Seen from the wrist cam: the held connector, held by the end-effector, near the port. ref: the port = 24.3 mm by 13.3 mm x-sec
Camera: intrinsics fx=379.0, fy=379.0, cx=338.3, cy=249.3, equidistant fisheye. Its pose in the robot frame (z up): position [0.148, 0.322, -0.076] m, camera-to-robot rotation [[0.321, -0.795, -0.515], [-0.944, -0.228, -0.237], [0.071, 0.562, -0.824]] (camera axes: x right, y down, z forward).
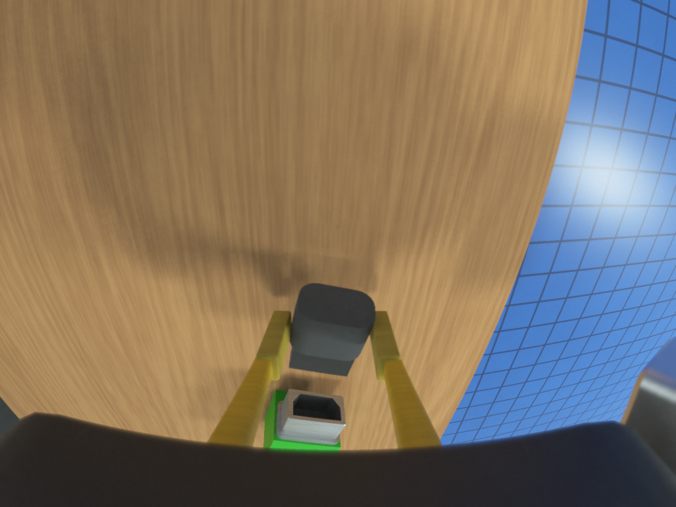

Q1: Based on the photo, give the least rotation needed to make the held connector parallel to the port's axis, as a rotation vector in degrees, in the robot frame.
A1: [0, 5, -6]

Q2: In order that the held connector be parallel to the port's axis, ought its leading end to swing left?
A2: yes

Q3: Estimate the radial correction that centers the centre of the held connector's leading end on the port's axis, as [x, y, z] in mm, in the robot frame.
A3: [0.0, -10.9, -2.6]

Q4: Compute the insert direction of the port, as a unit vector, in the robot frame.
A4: [-1.00, 0.00, 0.00]

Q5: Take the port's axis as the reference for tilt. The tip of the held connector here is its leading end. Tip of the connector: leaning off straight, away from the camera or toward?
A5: Away

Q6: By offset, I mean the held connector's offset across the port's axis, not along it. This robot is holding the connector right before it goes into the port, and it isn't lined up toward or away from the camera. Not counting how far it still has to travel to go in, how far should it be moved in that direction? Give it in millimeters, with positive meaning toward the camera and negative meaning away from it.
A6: -7 mm

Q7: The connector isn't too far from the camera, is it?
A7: No, it isn't.

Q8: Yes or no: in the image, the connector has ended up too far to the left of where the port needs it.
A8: Yes

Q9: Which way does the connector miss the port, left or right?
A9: left

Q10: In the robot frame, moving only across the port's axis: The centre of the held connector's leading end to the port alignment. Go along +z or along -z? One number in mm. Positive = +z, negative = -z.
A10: -3

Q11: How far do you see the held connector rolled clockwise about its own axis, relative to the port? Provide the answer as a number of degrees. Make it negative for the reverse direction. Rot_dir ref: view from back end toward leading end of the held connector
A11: +4

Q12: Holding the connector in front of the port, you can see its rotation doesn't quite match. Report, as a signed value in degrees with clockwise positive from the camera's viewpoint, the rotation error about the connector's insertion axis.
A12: +4 degrees

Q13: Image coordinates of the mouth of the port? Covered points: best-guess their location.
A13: (317, 406)

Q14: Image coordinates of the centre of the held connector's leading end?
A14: (318, 360)

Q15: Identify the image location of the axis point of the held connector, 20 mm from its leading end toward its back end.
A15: (328, 330)

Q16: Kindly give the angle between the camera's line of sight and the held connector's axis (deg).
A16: 36

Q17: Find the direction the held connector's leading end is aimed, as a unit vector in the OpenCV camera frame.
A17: [-0.23, 0.76, 0.61]

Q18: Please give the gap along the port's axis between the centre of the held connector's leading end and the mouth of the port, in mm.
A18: 39

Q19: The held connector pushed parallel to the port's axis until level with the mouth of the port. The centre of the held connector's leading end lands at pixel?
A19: (295, 408)

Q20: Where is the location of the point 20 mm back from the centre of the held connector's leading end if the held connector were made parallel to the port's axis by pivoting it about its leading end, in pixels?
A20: (334, 327)
